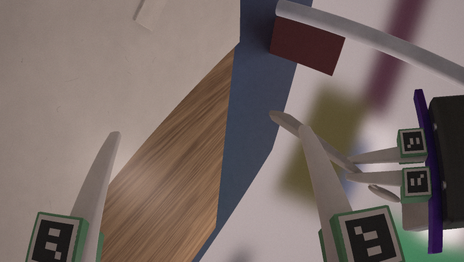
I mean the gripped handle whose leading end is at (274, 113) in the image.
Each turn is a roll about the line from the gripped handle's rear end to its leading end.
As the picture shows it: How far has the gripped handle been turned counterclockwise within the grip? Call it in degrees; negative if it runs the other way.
-25
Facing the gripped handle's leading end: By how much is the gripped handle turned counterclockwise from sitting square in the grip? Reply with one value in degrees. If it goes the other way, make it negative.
-25
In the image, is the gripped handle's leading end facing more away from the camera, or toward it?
Toward
